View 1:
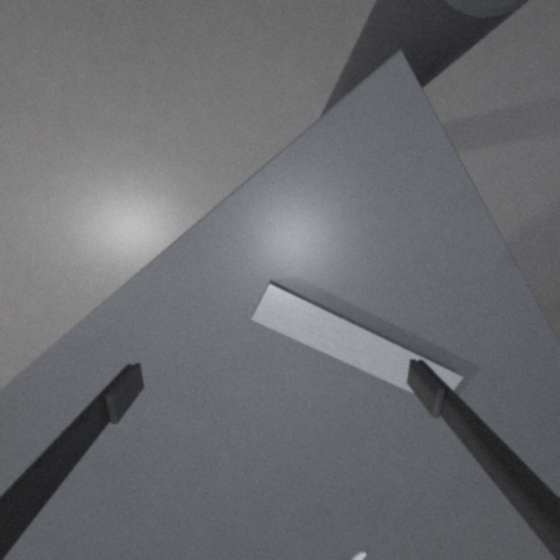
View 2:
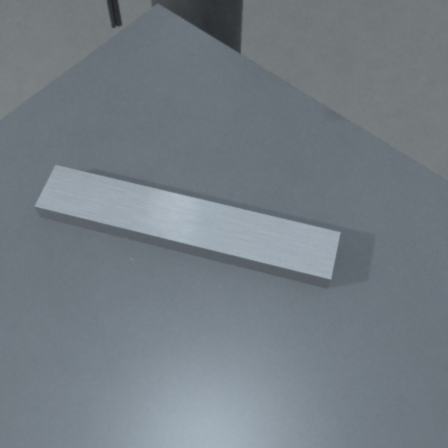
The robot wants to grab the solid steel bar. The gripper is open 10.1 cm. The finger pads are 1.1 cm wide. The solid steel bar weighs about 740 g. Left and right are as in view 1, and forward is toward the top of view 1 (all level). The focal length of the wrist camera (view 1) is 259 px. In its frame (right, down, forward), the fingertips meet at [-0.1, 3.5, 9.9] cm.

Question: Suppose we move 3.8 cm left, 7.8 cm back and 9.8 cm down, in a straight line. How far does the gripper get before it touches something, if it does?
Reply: All the way

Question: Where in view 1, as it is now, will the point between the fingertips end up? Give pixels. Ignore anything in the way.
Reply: [229, 383]

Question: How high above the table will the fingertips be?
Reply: 3.1 cm

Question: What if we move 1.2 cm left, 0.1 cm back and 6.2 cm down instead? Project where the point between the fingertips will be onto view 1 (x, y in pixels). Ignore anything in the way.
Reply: [255, 313]

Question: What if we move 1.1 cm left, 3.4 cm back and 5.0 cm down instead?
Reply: [258, 371]

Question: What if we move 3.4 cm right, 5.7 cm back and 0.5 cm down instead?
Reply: [350, 473]

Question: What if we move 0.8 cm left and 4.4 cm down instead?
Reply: [260, 324]

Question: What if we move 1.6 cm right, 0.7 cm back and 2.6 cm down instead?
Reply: [309, 352]

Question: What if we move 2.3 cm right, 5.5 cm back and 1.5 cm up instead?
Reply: [336, 521]

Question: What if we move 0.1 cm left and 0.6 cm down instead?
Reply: [272, 363]

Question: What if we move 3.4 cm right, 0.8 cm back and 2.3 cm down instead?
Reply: [346, 357]
